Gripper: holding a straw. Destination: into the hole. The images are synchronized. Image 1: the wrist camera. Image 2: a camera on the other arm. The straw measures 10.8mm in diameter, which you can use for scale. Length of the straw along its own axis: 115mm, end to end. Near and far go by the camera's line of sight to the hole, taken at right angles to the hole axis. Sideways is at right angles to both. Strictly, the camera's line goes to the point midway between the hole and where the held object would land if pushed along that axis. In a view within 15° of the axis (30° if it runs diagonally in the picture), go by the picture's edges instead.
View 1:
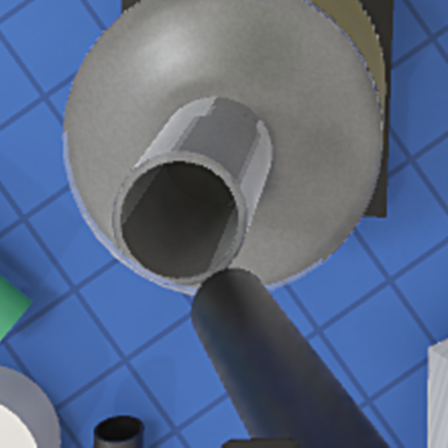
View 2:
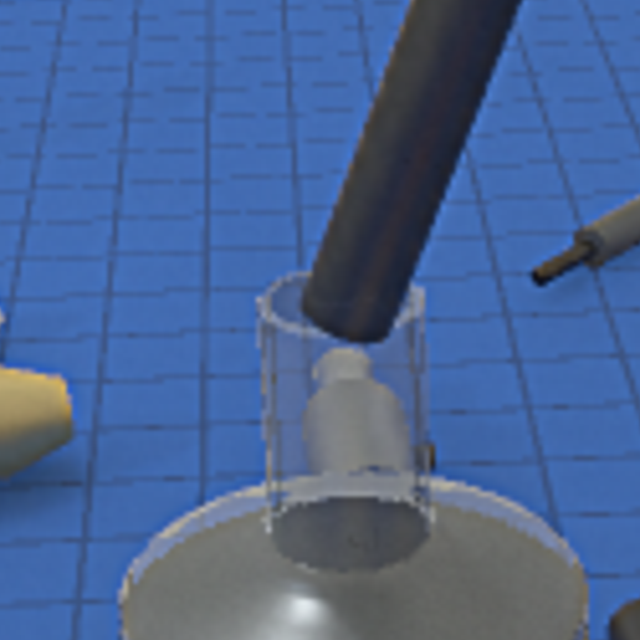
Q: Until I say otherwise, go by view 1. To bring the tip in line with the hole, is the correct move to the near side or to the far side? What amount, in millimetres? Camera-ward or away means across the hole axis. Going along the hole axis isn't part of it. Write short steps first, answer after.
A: View 1: tip at [229, 307], hole at [179, 219]
View 2: tip at [345, 315], hole at [341, 298]
Let g be the gap along the axis, d the offset away from view 1's camera, and s the offset to the right in view 1
s ≈ 11.4 mm
In view 1 it looks 7.0 mm out along the axis: 0.39 g + 0.92 d - 0.08 s = 7.0
In view 2 it looks -1.9 mm out along the axis: 0.91 g - 0.23 d - 0.35 s = -1.9
Solving: g = 4.0 mm, d = 6.9 mm
Answer: Near side, 6.9 mm

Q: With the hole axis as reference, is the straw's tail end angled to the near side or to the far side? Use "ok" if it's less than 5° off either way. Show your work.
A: Tip at [229, 307]
30 mm back along its center line: [283, 391]
If it were straight, that would be at [188, 427]
The difference has a component of 60.5 px to the near side
At about 8.82 px/mm, that's 60.5 / 8.82 = 6.9 mm
Its tail end leans asin(6.9 / 30) = 13° that way, so its tip points to the far side
Answer: Near side

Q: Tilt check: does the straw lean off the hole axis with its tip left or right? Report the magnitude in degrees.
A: Left, 16°

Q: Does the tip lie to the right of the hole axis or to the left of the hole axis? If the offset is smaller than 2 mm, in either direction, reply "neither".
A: Right
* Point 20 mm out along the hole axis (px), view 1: [147, 278]
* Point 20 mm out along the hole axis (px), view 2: [334, 136]
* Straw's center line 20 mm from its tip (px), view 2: [404, 162]
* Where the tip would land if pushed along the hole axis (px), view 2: [346, 348]
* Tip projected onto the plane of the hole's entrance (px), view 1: [233, 295]

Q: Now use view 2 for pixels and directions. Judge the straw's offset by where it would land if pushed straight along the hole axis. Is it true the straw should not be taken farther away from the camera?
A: No

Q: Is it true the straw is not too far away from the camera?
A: Yes

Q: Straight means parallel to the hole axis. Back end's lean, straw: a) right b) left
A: a
